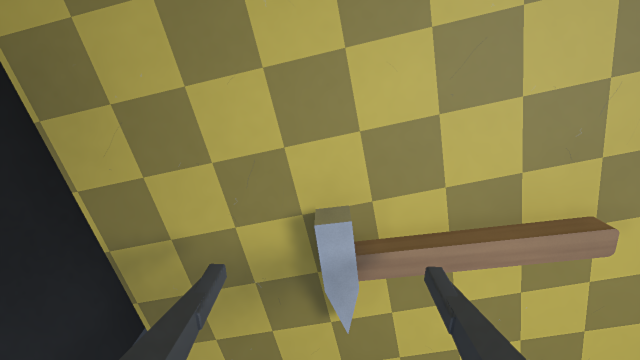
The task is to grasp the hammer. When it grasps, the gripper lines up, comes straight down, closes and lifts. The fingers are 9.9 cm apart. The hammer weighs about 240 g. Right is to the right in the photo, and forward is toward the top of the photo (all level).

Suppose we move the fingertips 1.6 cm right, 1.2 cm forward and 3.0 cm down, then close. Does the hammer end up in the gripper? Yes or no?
Yes
